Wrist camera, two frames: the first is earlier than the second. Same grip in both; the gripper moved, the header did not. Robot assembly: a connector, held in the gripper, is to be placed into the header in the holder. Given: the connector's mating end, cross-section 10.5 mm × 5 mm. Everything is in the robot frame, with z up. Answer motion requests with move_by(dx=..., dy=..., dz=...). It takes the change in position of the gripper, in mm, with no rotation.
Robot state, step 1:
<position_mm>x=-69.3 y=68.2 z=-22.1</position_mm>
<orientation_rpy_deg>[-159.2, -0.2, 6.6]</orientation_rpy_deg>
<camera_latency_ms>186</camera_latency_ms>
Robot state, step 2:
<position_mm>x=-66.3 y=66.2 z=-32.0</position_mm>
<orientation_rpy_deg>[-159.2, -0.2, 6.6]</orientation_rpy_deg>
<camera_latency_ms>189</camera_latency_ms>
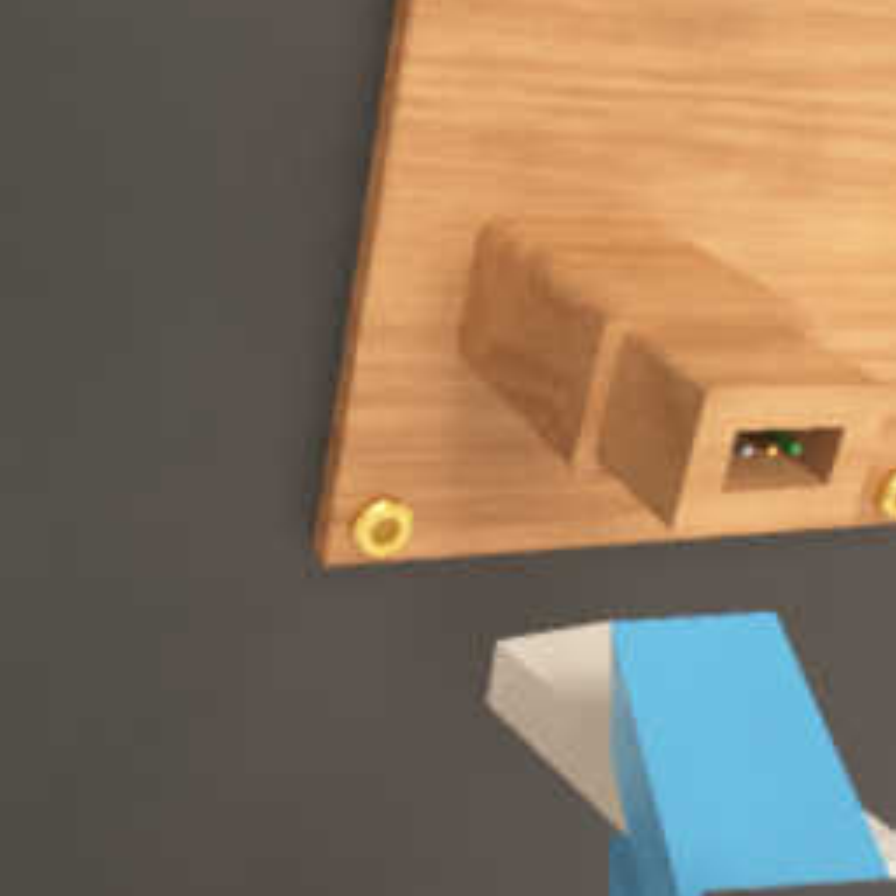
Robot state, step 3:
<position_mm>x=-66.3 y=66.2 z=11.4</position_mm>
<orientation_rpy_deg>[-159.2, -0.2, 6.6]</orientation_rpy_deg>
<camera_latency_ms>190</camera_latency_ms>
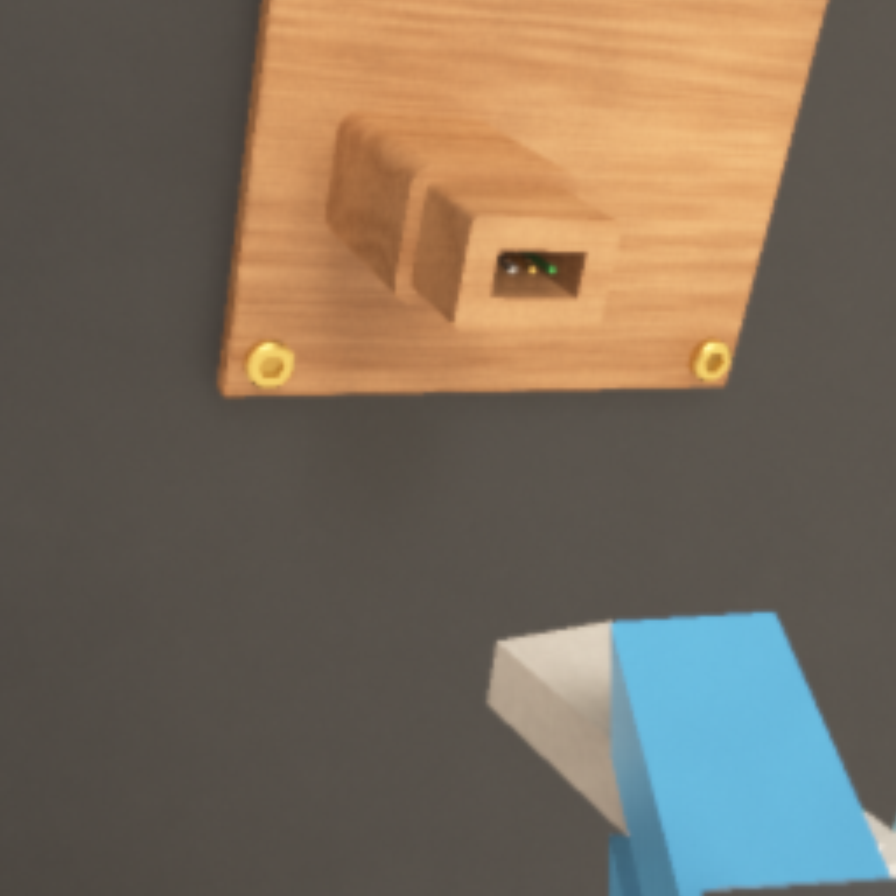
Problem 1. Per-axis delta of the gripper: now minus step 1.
x=3.0 y=-2.0 z=33.5
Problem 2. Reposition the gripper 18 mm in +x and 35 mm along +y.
move_by(dx=18.0, dy=35.0, dz=0.0)
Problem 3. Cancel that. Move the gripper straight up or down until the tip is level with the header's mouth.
move_by(dx=0.0, dy=0.0, dz=-49.2)
